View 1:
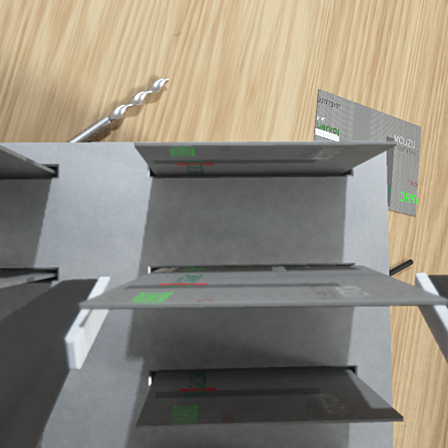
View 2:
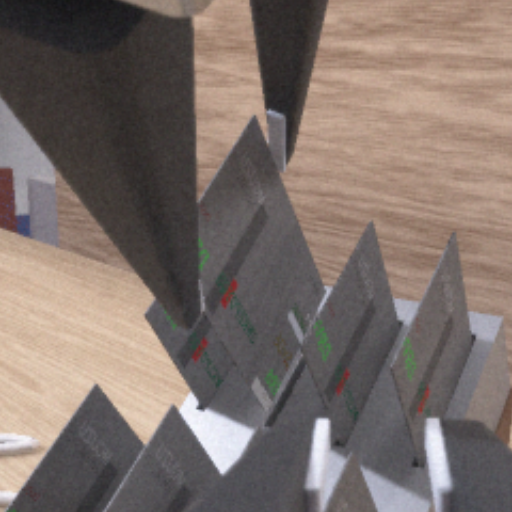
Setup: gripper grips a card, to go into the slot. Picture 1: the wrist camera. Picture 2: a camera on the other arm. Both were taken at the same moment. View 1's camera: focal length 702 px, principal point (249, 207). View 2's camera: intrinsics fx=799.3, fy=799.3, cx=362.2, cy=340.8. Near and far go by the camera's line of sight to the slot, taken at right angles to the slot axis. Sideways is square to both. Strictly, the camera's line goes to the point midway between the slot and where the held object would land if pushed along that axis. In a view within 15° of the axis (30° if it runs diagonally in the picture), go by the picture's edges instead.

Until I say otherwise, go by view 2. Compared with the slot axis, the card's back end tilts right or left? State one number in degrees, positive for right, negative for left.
-2

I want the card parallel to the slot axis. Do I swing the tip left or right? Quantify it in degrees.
left, 2°

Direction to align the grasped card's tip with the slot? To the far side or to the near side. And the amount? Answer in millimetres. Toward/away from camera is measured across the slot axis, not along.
near side, 2 mm

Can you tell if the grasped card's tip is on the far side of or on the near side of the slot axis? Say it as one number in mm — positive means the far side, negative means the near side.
2

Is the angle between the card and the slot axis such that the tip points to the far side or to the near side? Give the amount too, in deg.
far side, 4°

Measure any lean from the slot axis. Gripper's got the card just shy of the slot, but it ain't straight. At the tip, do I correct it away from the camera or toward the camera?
Toward

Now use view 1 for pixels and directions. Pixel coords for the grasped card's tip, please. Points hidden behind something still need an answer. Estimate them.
(262, 268)

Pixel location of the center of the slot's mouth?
(252, 271)

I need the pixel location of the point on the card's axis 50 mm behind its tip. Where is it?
(262, 283)

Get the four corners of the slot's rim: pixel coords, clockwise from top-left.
(150, 267), (353, 264), (353, 276), (150, 279)

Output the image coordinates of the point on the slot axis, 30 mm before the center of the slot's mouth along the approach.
(261, 277)

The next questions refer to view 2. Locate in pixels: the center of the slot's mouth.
(301, 364)

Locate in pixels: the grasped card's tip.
(296, 349)

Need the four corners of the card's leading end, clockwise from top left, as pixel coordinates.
(323, 294), (325, 295), (268, 409), (266, 409)

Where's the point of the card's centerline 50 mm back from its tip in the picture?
(253, 262)

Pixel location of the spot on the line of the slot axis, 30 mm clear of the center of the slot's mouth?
(278, 311)

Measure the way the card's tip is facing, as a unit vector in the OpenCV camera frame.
[0.21, 0.56, 0.80]

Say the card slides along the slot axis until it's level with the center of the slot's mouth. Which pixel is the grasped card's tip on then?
(300, 359)

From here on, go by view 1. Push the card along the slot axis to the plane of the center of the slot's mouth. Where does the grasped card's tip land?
(260, 267)
